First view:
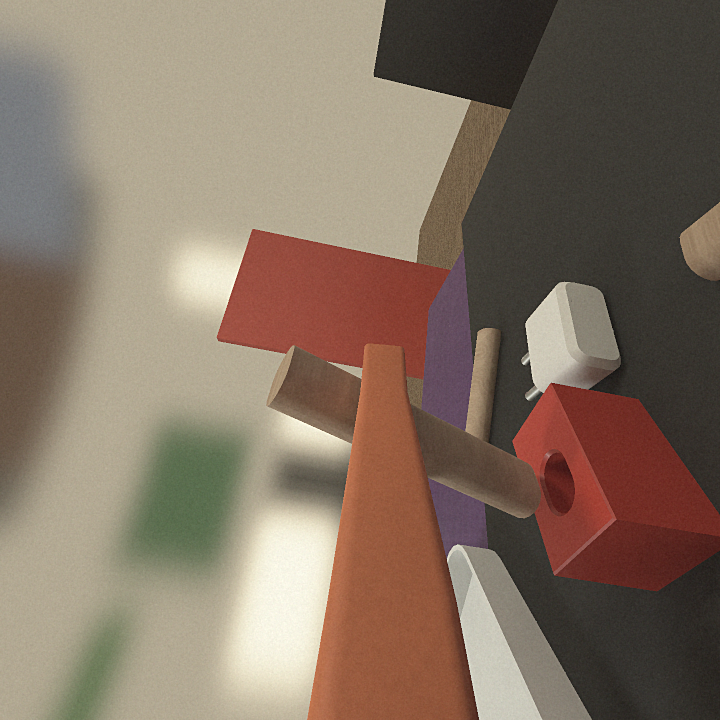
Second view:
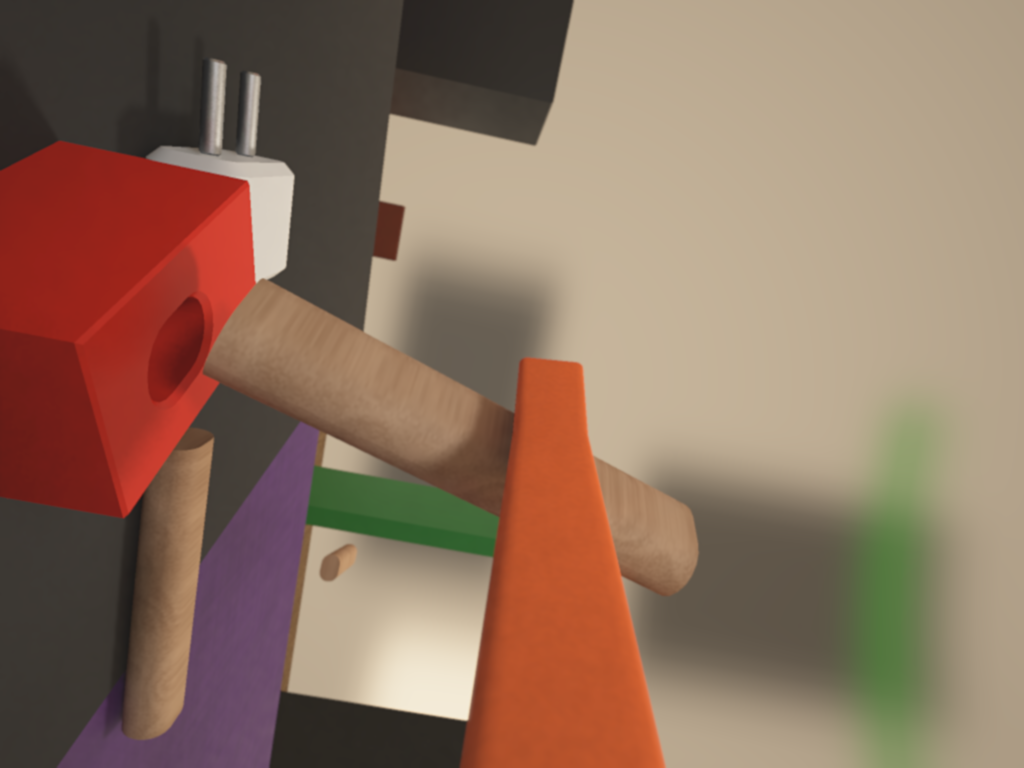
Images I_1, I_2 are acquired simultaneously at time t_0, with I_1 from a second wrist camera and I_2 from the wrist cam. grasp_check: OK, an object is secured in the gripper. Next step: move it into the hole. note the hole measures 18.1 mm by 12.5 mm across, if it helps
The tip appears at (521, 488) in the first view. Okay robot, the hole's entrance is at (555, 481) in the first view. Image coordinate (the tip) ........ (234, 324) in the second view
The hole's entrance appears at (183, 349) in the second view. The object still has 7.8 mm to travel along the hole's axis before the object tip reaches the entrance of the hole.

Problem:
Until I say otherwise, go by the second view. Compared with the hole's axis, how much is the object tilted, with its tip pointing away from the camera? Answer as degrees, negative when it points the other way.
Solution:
-13.1
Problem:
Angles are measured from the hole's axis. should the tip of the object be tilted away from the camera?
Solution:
yes
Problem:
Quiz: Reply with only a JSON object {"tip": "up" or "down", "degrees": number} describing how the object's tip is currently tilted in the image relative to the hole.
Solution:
{"tip": "up", "degrees": 17.0}
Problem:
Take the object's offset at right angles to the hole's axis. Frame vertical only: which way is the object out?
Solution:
Toward the top
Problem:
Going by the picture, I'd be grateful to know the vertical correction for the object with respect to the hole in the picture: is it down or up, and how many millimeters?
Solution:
Down, 4.9 mm
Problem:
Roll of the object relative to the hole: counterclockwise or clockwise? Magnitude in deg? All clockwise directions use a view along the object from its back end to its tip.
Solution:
0.0°
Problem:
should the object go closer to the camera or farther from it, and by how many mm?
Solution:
farther from the camera, 3.8 mm
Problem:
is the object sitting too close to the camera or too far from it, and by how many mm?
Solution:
too close to the camera, 3.8 mm
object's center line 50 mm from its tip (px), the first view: (383, 423)
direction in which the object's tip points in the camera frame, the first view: [0.85, 0.44, 0.30]
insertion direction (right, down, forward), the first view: [0.98, 0.18, 0.07]
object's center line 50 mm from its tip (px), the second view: (528, 475)
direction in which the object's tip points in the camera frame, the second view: [-0.84, -0.46, -0.27]
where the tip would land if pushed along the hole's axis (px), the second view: (178, 314)
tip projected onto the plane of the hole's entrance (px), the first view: (545, 493)
